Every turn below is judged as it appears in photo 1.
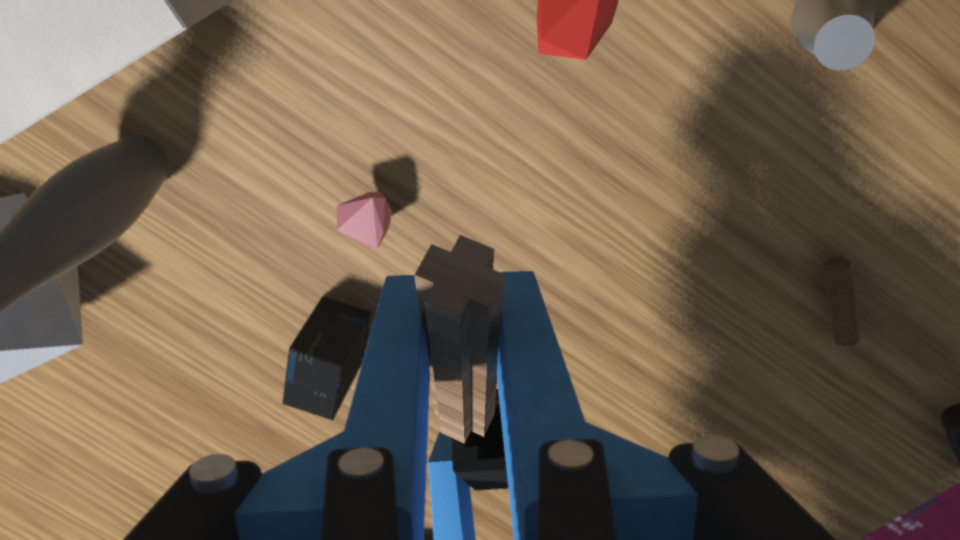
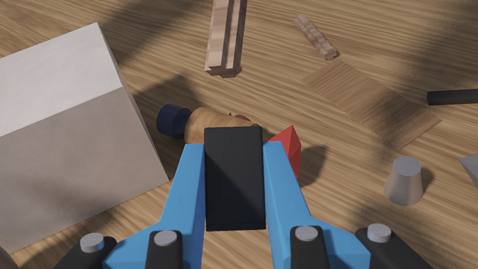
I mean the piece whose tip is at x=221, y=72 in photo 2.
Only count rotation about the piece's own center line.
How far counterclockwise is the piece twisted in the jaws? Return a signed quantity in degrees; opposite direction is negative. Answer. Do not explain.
-27
